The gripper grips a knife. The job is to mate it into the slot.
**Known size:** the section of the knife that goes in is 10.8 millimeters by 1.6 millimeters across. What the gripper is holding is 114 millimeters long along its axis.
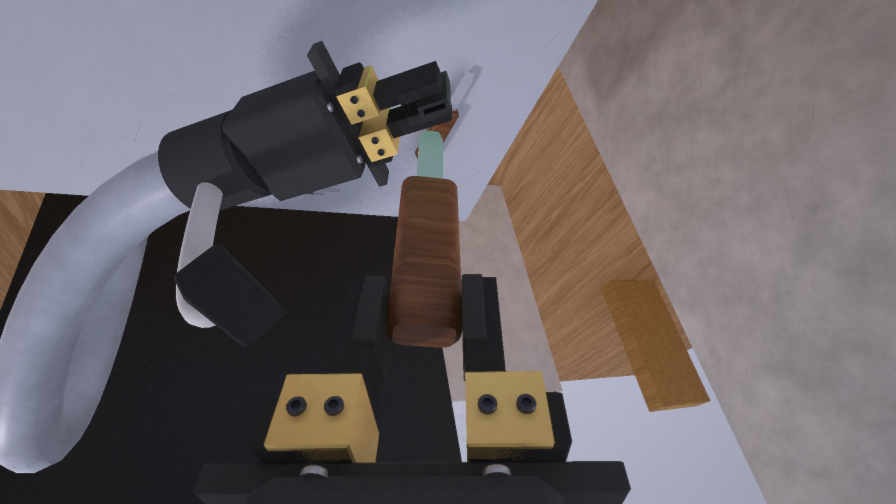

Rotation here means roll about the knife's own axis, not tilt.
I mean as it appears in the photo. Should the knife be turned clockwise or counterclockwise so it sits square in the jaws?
counterclockwise
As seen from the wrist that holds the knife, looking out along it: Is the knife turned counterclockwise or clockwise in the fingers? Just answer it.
clockwise
